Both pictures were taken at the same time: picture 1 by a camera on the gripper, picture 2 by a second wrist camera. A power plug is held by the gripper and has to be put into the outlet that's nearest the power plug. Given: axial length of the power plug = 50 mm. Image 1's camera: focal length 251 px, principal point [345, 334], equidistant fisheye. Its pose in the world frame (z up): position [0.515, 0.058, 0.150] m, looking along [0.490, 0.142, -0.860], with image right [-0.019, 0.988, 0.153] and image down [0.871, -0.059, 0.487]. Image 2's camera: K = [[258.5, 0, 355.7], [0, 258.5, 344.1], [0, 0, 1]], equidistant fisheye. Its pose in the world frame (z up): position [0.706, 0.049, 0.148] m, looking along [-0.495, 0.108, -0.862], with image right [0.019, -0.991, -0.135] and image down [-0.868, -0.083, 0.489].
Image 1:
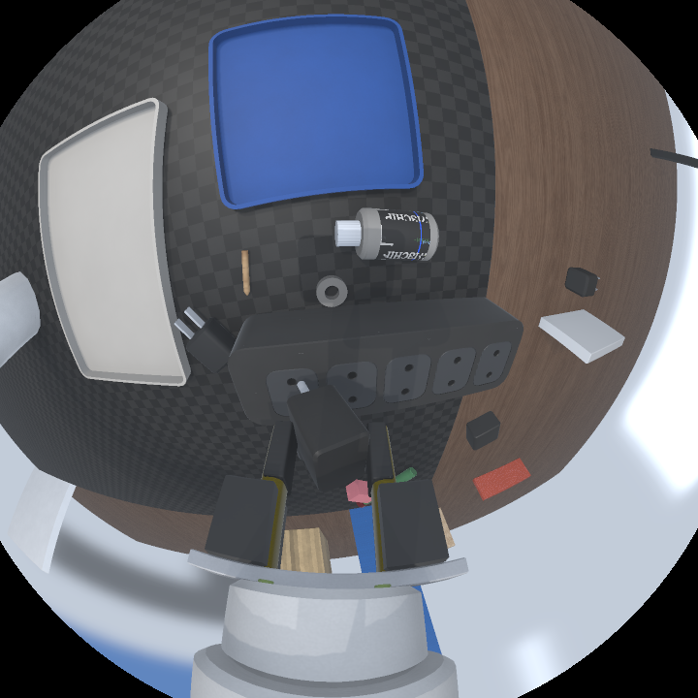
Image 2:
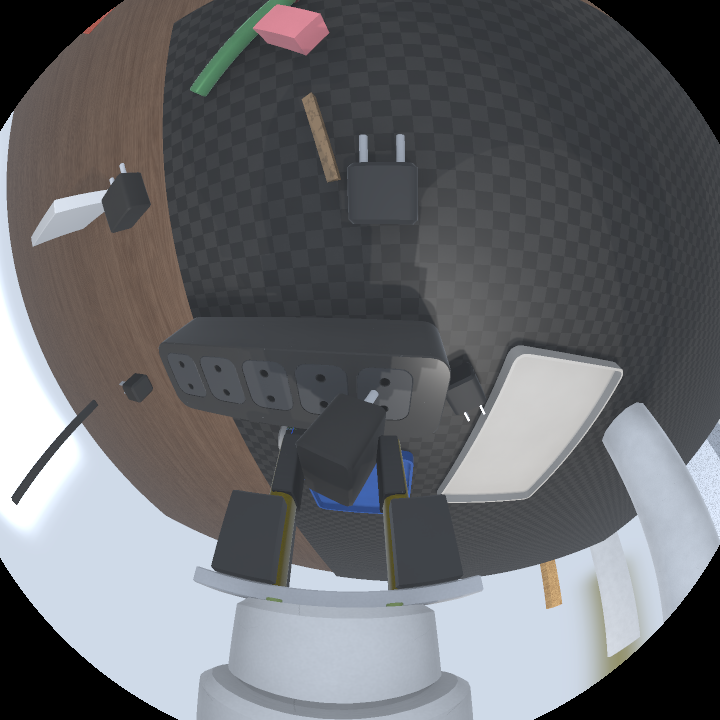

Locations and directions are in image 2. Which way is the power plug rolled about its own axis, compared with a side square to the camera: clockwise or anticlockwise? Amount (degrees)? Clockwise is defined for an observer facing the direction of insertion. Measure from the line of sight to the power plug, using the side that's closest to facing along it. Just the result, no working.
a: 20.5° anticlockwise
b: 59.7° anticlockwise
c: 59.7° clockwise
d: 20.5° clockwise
a
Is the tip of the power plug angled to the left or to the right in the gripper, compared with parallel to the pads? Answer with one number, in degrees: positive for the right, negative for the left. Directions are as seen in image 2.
+27.0
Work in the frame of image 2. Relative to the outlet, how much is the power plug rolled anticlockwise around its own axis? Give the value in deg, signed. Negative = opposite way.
-2.0
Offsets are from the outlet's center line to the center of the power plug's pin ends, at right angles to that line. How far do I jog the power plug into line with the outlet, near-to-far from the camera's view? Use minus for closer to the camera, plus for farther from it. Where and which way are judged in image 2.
-3.1 mm
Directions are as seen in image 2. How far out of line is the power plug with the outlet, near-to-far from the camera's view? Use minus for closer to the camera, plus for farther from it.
+3.1 mm
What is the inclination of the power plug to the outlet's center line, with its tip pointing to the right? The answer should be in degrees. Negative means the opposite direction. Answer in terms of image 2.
+18.7
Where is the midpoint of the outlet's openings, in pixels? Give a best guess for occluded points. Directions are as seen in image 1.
[294, 394]
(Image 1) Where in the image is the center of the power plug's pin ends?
[302, 396]
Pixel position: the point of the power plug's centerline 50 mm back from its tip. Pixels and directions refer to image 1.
[343, 467]
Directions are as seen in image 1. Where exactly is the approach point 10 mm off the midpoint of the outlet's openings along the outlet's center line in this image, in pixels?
[294, 406]
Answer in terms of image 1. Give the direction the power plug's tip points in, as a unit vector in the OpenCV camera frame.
[-0.46, -0.44, 0.77]
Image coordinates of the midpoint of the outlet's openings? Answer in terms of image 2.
[384, 396]
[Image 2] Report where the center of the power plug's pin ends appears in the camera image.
[373, 406]
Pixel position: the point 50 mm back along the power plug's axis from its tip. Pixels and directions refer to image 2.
[324, 479]
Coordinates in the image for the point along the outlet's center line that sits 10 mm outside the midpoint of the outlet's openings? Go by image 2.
[383, 409]
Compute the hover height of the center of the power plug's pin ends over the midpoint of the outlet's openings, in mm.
5.4 mm
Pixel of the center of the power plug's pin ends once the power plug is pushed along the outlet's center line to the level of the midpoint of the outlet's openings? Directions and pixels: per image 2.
[374, 399]
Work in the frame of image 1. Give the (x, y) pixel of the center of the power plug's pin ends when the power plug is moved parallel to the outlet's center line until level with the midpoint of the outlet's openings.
[302, 390]
